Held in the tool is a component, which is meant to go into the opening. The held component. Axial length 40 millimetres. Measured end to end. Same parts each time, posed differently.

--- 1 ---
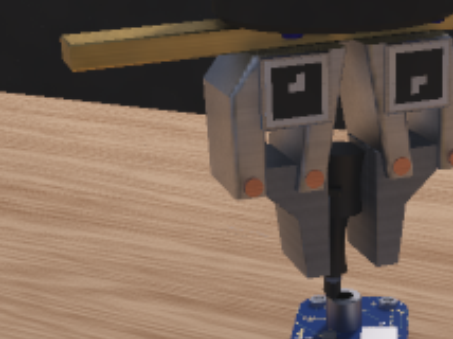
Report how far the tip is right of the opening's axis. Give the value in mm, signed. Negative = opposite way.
-3.1
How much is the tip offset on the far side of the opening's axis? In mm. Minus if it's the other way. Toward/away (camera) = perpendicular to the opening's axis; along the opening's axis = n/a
-1.1
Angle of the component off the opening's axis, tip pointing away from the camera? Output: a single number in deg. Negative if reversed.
-1
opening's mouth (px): (343, 295)
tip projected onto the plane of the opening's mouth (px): (331, 297)
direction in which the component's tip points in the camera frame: [-0.01, 0.94, 0.35]

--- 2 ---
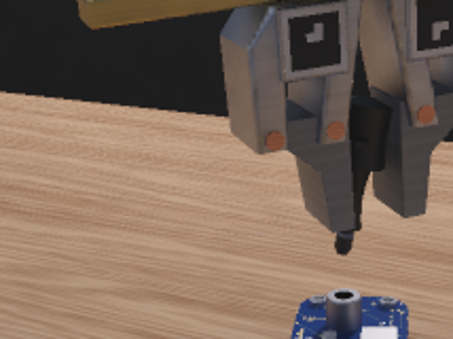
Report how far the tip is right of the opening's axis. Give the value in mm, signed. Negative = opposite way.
-0.4
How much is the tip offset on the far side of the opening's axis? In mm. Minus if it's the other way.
1.1
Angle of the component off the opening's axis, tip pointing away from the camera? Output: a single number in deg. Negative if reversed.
-3
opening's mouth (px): (343, 295)
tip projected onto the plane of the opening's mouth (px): (342, 293)
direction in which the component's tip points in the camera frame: [-0.13, 0.93, 0.34]

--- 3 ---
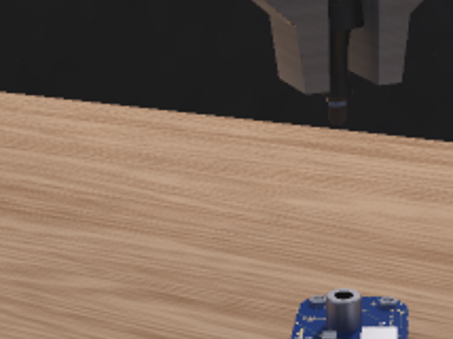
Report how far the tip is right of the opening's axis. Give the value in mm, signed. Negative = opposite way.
-1.2
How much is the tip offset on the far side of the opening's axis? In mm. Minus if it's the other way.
0.3
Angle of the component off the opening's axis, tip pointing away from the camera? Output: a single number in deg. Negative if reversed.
0
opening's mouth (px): (343, 295)
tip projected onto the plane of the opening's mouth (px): (339, 294)
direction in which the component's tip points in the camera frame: [0.05, 0.93, 0.37]

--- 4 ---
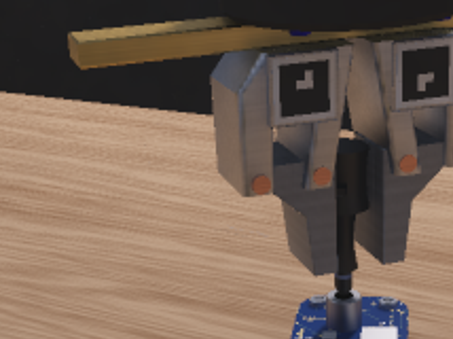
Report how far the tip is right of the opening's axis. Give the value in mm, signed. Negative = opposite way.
0.0
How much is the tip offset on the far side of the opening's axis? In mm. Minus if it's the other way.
0.0
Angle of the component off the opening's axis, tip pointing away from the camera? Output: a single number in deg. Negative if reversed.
0
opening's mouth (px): (343, 295)
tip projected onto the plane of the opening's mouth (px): (343, 295)
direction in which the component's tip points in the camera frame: [0.05, 0.93, 0.37]

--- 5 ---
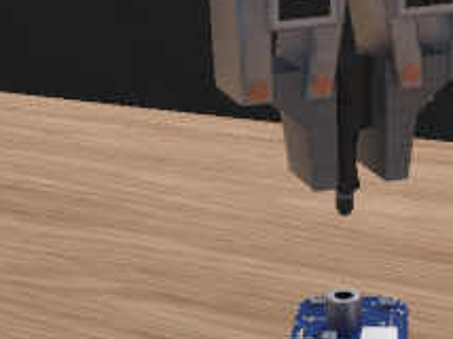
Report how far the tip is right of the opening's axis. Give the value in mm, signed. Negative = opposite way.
0.5
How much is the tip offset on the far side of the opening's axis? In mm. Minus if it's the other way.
1.5
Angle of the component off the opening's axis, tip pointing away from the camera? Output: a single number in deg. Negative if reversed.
3
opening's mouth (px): (343, 295)
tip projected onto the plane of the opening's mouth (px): (345, 292)
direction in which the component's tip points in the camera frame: [0.03, 0.91, 0.42]

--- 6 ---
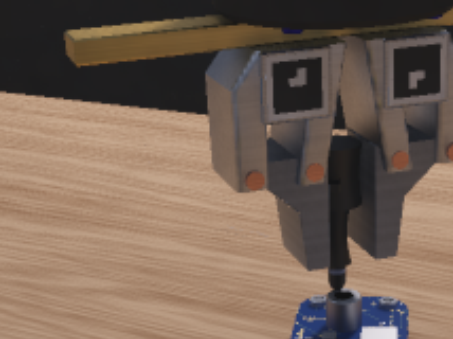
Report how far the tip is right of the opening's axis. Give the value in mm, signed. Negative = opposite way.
-1.7
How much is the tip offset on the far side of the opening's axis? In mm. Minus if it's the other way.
3.7
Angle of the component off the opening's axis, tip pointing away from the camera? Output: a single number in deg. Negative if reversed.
0
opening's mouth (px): (343, 295)
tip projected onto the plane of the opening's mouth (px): (337, 289)
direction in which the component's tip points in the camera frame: [0.05, 0.93, 0.37]

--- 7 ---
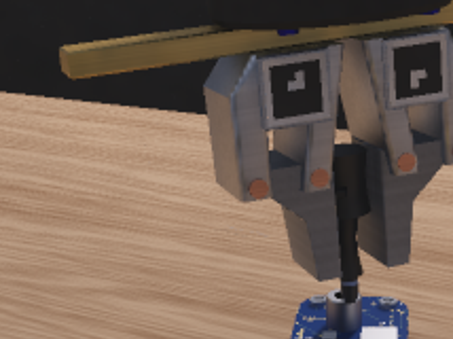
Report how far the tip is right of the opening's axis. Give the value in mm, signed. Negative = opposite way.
1.8
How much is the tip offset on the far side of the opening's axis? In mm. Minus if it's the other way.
-3.9
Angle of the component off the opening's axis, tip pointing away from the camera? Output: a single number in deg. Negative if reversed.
-3
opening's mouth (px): (343, 295)
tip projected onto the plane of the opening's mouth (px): (350, 301)
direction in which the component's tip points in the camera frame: [0.10, 0.94, 0.31]

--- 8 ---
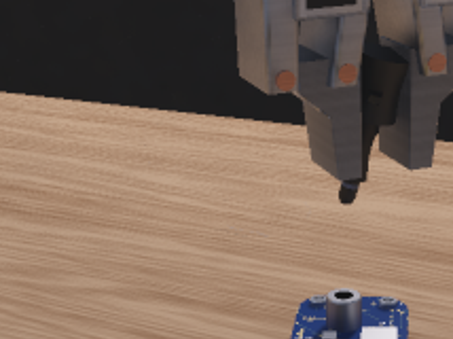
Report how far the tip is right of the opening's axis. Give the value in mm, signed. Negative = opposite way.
0.6
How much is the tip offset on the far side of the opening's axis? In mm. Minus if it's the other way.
3.1
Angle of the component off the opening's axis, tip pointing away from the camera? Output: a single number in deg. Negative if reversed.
4
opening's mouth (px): (343, 295)
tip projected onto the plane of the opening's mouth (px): (346, 290)
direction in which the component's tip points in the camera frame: [-0.20, 0.87, 0.45]
